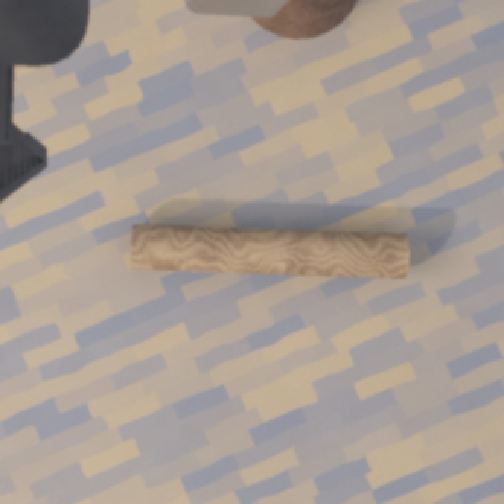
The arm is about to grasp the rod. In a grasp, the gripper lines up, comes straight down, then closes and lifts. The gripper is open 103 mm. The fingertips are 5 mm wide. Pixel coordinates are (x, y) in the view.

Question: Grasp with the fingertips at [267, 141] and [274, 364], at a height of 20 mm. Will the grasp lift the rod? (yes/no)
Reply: no
